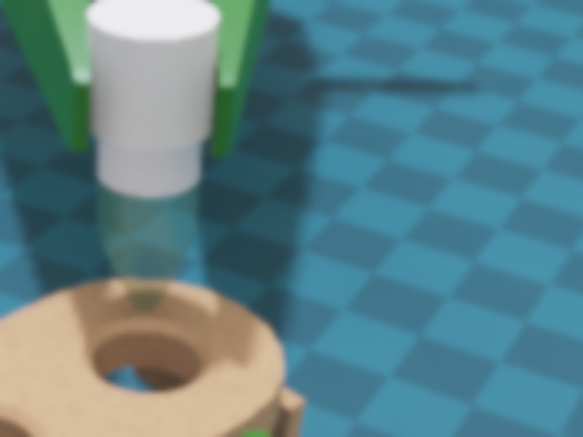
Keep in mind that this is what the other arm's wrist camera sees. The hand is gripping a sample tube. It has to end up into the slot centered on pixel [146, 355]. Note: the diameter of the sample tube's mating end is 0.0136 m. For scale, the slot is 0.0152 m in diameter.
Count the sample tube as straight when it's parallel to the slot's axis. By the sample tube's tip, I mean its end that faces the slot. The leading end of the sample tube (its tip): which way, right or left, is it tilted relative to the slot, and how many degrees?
Right, 2°

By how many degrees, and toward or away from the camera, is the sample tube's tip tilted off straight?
2 degrees, toward the camera.

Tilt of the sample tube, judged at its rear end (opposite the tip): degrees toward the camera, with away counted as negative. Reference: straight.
-2°

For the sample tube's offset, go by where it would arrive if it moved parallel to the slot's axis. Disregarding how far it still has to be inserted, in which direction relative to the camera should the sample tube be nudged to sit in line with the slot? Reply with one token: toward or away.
toward

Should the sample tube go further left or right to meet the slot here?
right
